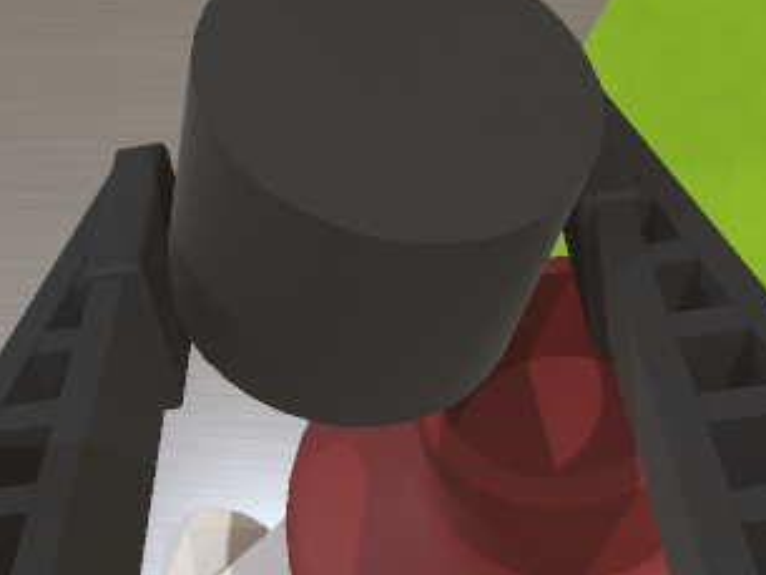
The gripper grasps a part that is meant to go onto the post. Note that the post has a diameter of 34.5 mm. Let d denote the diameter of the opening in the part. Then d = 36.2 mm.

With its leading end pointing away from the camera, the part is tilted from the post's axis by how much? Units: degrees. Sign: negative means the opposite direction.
4

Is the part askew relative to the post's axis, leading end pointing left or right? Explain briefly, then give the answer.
Leading end at (343, 272)
30 mm back along its center line: (396, 89)
If it were straight, that would be at (291, 81)
The difference has a component of 101.7 px right
At about 10.45 px/mm, that's 101.7 / 10.45 = 9.7 mm
Its upper end leans asin(9.7 / 30) = 19° that way, so its leading end points left
Answer: left

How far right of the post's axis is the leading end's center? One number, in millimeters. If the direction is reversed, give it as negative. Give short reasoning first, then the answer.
Leading end at (343, 272), post at (556, 369)
Gap along the axis ≈ 15.3 mm
Pushed straight on, it lands at (364, 350)
Its miss has a component of 185.2 px left
Scale that way ≈ 8.52 px/mm
Offset = 185.2 / 8.52 = 21.7 mm
Answer: -21.7

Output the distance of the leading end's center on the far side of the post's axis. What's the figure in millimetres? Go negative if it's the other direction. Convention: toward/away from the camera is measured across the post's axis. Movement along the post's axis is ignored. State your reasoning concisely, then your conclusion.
Leading end at (343, 272), post at (556, 369)
Gap along the axis ≈ 15.3 mm
Pushed straight on, it lands at (364, 350)
Its miss has a component of 51.8 px farther from the camera
Scale that way ≈ 7.04 px/mm
Offset = 51.8 / 7.04 = 7.4 mm
Answer: 7.4
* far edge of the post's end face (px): (530, 260)
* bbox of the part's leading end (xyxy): [166, 139, 514, 428]
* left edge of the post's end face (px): (416, 394)
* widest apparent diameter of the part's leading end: 354 px
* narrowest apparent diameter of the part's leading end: 282 px
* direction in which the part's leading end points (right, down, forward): [-0.17, 0.62, 0.76]
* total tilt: 19 deg
